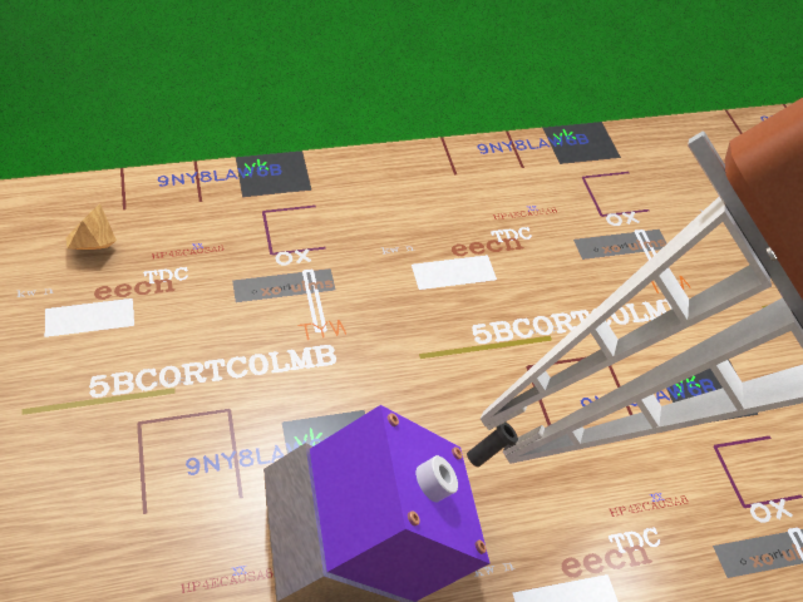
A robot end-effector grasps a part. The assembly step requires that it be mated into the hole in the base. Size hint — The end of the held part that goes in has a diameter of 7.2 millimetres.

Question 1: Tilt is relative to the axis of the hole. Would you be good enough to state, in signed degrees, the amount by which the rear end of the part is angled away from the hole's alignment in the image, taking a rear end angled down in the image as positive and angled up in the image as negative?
-8°
